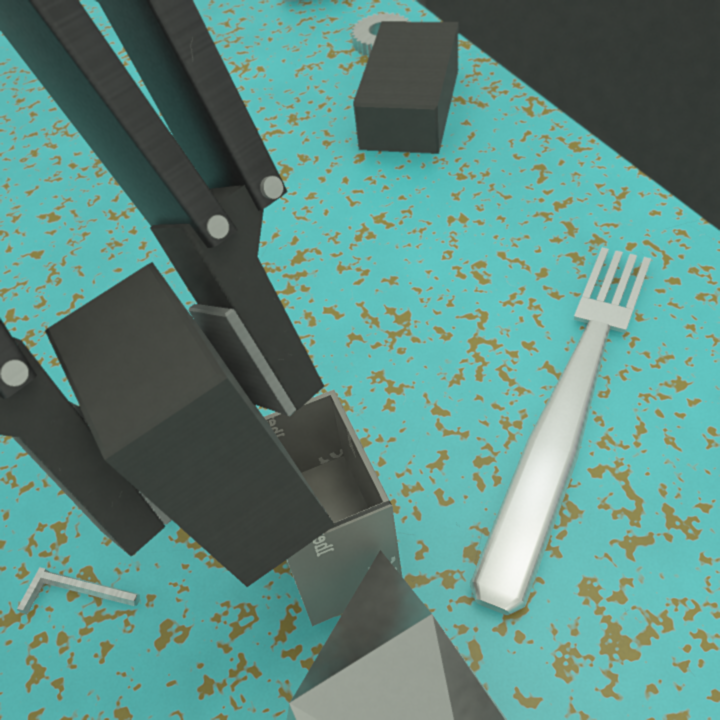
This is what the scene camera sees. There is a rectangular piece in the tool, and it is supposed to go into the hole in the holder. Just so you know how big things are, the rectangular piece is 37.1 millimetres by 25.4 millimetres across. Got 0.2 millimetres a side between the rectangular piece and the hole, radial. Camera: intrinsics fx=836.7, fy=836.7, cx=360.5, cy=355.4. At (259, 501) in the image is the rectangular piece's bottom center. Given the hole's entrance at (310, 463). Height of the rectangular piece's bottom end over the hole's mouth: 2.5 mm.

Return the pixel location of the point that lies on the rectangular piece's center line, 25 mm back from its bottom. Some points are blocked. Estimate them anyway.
(220, 457)
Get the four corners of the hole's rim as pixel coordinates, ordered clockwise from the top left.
(243, 428), (330, 394), (383, 502), (287, 542)
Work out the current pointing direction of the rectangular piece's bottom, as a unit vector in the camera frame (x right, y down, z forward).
[0.26, 0.55, 0.79]
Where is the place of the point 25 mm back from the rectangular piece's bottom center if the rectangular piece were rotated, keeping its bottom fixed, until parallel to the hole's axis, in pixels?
(238, 447)
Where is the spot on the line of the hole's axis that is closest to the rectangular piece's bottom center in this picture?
(309, 458)
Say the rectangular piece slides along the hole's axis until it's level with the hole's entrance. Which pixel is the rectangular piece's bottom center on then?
(261, 506)
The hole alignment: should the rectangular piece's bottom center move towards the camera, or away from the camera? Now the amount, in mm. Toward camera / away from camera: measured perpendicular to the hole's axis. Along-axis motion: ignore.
8 mm away
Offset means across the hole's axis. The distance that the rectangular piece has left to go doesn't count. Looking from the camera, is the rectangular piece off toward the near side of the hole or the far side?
Near side
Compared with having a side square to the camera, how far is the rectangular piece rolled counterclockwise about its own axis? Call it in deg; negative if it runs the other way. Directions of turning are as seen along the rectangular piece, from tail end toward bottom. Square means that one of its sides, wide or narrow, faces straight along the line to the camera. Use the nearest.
-8
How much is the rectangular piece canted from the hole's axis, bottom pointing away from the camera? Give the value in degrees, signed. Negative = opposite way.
1
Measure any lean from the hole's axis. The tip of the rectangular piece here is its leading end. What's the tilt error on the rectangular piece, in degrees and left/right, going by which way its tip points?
10° right
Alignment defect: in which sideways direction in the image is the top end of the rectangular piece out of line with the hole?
Left
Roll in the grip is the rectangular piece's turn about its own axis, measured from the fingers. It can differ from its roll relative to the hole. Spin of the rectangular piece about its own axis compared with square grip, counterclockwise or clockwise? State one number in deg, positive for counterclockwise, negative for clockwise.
-16
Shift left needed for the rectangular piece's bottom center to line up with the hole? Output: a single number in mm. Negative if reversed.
-15
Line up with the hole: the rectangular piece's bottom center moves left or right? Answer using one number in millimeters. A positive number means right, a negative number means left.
15
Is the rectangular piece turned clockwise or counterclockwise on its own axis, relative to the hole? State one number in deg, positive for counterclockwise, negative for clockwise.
8
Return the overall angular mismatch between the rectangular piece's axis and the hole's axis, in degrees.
10
